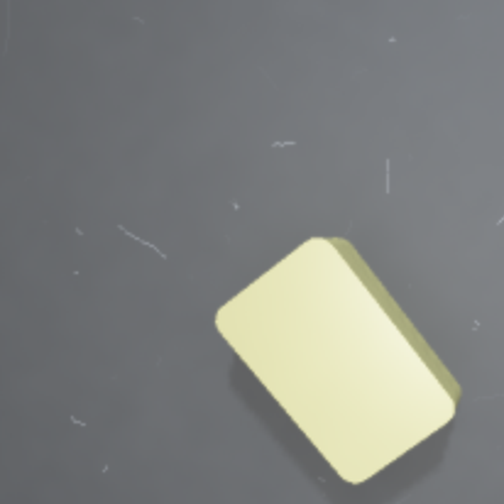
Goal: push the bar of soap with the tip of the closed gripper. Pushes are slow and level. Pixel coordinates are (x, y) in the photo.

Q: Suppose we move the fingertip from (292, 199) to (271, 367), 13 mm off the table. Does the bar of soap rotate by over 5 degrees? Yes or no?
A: Yes
